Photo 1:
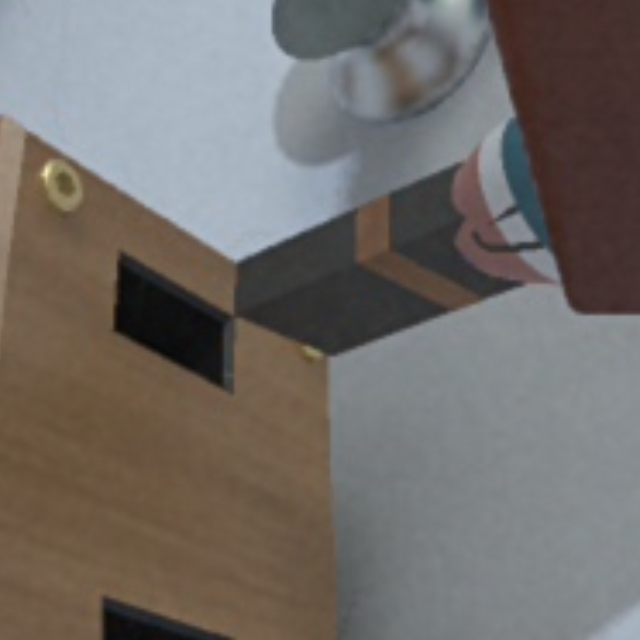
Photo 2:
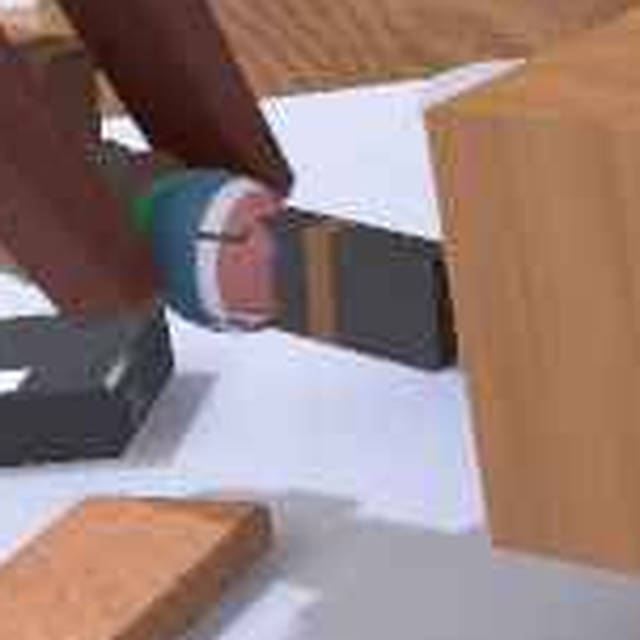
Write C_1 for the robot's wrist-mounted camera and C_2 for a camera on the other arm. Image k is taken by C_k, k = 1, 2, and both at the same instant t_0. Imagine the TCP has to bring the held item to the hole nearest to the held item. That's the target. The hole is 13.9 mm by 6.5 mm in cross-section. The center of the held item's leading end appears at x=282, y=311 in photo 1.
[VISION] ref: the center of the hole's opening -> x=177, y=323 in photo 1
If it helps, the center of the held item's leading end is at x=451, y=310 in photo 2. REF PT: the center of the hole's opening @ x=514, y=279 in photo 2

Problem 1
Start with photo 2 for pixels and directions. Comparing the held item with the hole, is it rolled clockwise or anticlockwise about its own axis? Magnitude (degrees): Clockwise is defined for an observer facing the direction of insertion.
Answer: 3.3 deg anticlockwise
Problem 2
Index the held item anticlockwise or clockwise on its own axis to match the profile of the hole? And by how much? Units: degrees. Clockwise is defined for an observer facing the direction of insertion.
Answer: 3.3 deg clockwise
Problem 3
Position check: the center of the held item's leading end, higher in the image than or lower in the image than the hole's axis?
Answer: Lower
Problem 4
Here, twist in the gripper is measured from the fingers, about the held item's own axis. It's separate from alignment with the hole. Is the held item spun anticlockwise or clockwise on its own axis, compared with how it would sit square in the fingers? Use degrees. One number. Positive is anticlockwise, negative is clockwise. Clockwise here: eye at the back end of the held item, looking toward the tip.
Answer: 14.4
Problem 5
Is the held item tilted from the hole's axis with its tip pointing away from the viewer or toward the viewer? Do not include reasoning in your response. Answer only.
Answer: Toward
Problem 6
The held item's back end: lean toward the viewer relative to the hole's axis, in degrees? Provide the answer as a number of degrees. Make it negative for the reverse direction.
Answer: -1.6
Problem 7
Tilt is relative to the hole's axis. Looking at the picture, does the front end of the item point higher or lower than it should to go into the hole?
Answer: lower
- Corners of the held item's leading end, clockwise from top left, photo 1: x=235, y=265, x=328, y=308, x=328, y=355, x=233, y=315
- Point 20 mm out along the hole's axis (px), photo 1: x=355, y=245
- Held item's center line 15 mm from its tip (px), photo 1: x=414, y=257
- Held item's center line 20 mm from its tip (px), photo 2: x=307, y=274
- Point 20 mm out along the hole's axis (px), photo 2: x=357, y=261
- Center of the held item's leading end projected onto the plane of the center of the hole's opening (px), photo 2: x=521, y=319
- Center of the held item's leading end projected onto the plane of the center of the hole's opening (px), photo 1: x=209, y=343
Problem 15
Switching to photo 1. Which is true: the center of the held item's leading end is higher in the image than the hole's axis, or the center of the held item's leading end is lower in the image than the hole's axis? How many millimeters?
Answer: 2.7 mm lower
